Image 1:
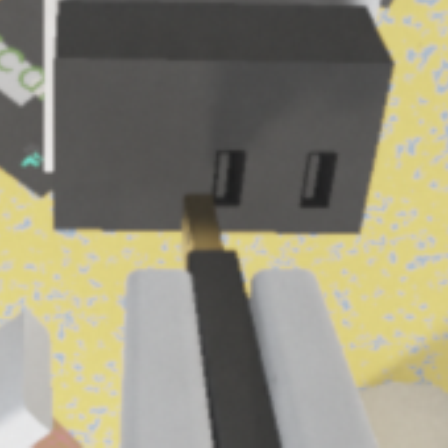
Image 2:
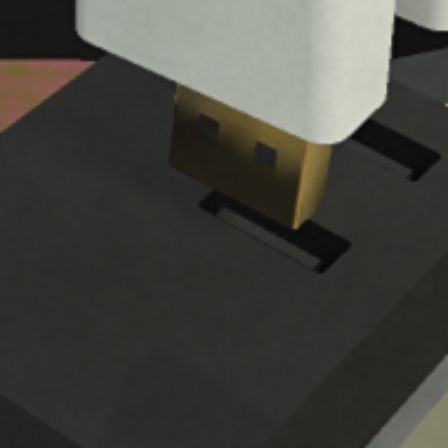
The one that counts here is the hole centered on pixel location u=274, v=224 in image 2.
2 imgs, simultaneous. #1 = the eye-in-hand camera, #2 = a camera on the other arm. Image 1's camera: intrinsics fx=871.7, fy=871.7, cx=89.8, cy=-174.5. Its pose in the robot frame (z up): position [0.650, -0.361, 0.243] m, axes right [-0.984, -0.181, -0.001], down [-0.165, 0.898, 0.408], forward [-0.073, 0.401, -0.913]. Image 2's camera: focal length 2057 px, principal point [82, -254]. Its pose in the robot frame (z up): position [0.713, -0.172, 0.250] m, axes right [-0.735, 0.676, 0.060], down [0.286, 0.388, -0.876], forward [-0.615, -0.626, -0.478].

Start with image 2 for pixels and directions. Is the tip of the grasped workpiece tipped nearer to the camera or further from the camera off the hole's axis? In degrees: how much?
nearer, 2°

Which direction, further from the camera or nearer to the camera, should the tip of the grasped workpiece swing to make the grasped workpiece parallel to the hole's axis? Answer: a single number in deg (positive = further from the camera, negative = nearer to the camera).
2

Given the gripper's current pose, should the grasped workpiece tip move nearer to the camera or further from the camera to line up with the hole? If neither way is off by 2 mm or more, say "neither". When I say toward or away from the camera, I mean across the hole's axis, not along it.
further

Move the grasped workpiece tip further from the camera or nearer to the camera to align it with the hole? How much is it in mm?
further, 6 mm

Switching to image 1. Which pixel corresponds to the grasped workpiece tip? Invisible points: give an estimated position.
[196, 221]

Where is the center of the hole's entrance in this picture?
[228, 179]

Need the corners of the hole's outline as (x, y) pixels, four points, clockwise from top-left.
[216, 150], [247, 150], [240, 206], [210, 206]

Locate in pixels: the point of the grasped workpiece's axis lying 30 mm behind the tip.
[231, 412]

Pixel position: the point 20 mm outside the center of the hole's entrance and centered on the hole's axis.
[248, 285]

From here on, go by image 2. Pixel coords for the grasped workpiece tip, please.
[244, 185]

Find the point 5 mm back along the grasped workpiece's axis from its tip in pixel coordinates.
[251, 134]

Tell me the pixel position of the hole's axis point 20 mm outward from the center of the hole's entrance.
[300, 30]

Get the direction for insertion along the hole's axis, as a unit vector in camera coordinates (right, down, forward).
[-0.06, 0.88, 0.48]

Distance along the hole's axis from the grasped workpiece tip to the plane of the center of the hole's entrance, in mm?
8 mm

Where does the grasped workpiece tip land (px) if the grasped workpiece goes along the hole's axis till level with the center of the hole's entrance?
[234, 265]

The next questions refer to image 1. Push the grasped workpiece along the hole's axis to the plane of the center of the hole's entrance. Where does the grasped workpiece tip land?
[190, 179]
